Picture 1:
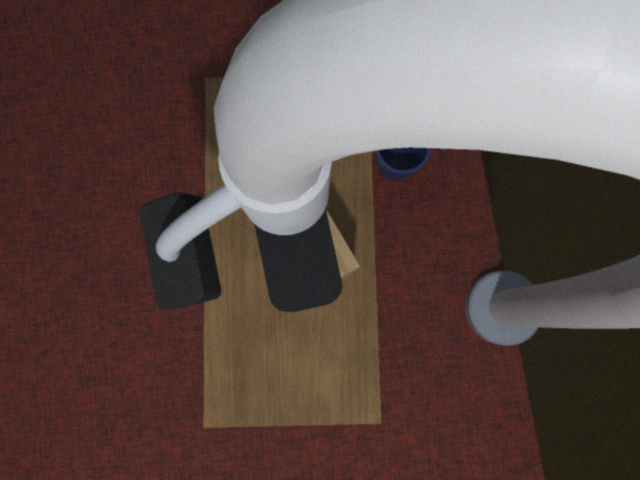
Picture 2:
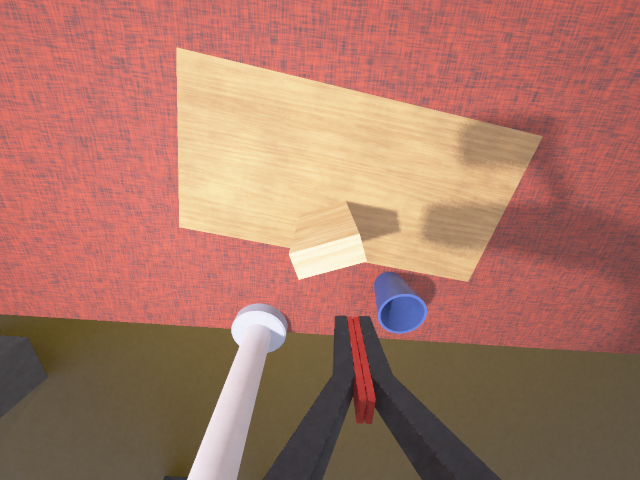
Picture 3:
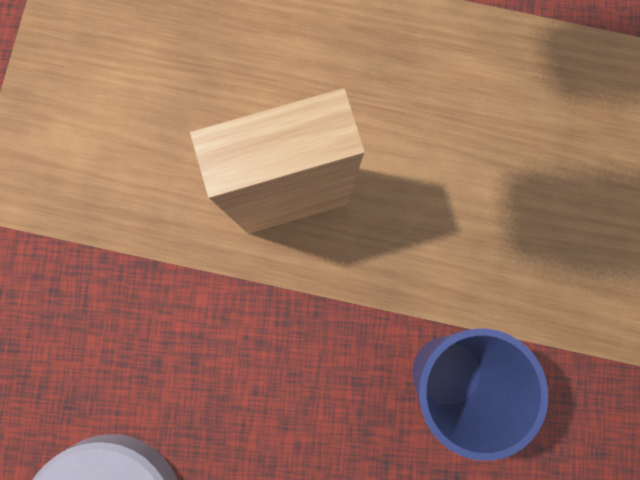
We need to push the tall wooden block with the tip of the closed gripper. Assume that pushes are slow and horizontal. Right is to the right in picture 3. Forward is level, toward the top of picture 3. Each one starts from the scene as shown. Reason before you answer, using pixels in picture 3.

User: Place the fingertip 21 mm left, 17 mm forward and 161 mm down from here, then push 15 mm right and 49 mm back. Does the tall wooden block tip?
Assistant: Center of mass: (285, 176)
Path: (252, 68) to (281, 166)
The push is 90 mm up, and the edge of the base is 14 mm past the center of mass.
Tipping takes table friction over about 0.2, and most tables have more.
Answer: Yes.

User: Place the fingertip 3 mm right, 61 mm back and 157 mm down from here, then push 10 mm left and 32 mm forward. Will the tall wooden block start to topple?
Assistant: Center of mass: (285, 176)
Path: (301, 226) to (281, 160)
The push is 94 mm up, and the edge of the base is 14 mm past the center of mass.
Tipping takes table friction over about 0.1, and most tables have more.
Answer: Yes.
